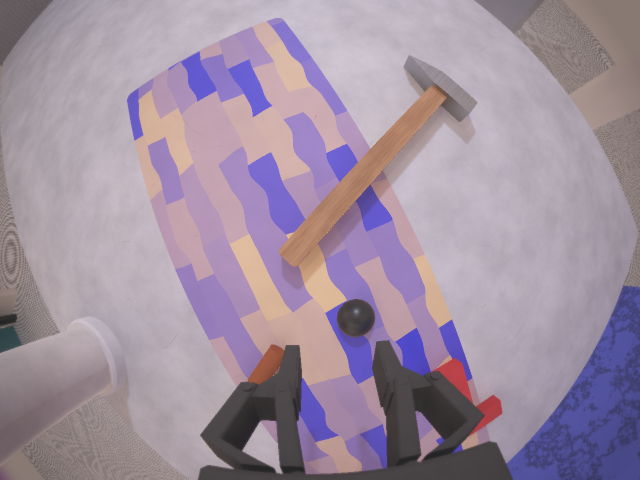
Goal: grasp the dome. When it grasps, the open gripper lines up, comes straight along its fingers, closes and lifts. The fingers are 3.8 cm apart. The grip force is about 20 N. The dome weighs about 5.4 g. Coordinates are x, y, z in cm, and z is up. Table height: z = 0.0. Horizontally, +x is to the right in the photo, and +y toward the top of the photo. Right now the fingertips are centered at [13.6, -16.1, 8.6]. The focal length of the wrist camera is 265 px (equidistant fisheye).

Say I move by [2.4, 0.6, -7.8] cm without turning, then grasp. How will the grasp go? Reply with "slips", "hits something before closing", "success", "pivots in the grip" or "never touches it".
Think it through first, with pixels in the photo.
Open fingertips: [336, 314] and [382, 311]
Their height above the table: 0.8 cm
Way in: clear.
The fingers overlap it by 1.1 cm from their tips.
Width at the pads: 3.0 cm
Once gripped, the pads press on it about 20° from head-on.
Weight: about 5.4 g
Center of mass: [357, 319]
The pads can hold that.
Answer: success

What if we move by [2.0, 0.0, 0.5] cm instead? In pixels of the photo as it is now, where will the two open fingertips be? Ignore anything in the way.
[339, 362] and [412, 355]

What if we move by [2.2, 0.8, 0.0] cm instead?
[344, 344] and [414, 338]

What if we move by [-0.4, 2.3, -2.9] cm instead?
[297, 305] and [359, 303]

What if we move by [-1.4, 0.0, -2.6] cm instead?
[280, 342] and [343, 340]

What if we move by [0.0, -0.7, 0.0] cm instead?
[301, 370] and [373, 366]

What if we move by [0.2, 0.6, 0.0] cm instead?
[304, 349] and [378, 345]

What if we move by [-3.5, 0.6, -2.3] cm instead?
[246, 333] and [308, 333]

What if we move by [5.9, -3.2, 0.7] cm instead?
[408, 409] and [467, 396]
